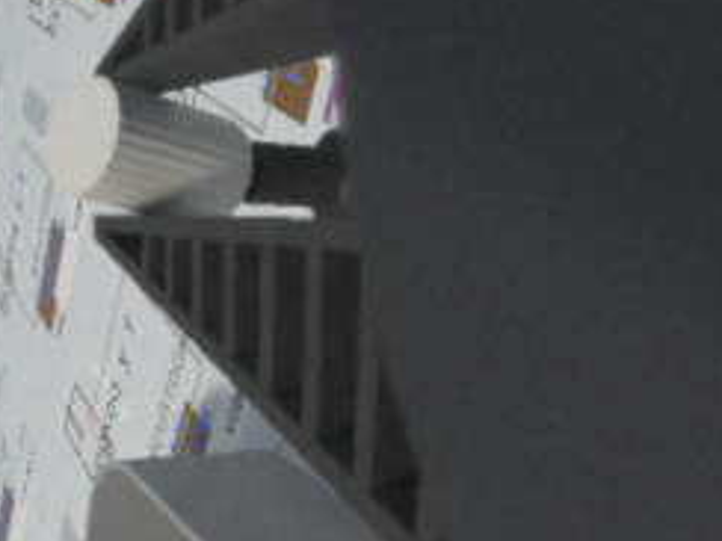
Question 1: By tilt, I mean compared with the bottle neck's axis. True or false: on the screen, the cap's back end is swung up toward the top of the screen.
True
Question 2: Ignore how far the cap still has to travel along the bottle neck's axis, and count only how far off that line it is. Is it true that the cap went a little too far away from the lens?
No
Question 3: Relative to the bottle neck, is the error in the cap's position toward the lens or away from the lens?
Toward the lens
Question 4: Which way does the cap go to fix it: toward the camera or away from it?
Away from the camera, 13.0 mm.
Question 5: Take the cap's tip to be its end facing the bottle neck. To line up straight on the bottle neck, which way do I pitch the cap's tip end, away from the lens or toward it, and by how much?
Toward the lens, 12.1°
